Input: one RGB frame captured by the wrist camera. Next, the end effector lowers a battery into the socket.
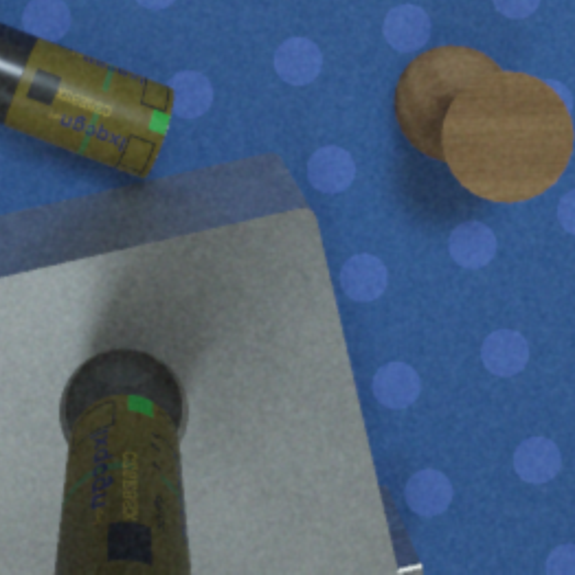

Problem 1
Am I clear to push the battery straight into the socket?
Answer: Yes. It's lined up and straight, so guide it straight in.
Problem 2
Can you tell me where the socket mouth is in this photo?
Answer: (123, 412)
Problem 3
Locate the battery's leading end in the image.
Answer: (124, 447)
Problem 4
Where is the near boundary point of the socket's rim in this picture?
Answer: (124, 354)
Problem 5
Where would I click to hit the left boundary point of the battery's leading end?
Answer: (68, 446)
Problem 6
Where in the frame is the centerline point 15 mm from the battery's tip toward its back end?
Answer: (123, 523)
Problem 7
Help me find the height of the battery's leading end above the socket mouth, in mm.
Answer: 8.5
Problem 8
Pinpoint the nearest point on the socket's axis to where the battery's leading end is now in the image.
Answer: (123, 447)
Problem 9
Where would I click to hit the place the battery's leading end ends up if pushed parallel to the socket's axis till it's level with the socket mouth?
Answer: (124, 412)
